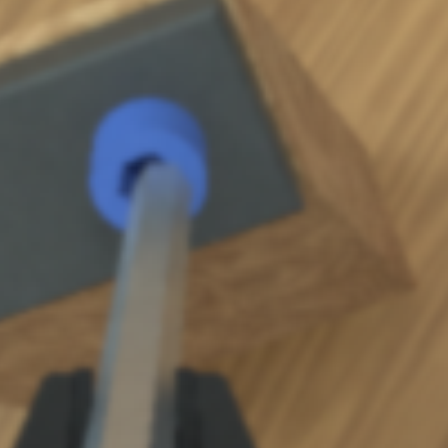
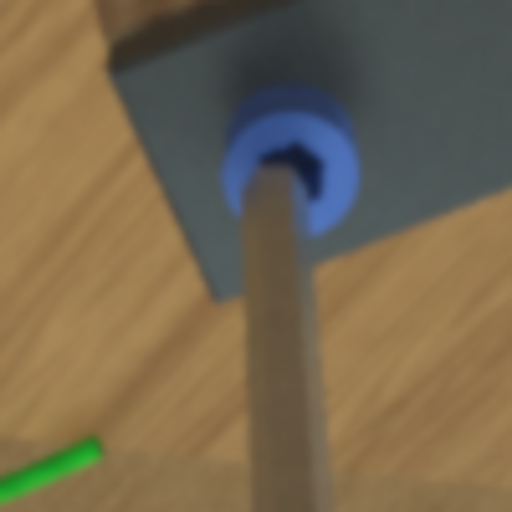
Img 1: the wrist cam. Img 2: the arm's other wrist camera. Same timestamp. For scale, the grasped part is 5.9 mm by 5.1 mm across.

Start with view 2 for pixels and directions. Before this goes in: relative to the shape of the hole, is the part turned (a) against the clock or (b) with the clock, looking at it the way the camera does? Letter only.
b

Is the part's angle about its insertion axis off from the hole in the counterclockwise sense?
No.

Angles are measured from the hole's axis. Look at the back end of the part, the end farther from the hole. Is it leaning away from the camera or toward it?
Away

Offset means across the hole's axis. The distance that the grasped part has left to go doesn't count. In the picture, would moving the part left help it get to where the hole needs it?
No

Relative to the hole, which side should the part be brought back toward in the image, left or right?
Right

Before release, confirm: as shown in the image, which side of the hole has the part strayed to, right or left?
Left
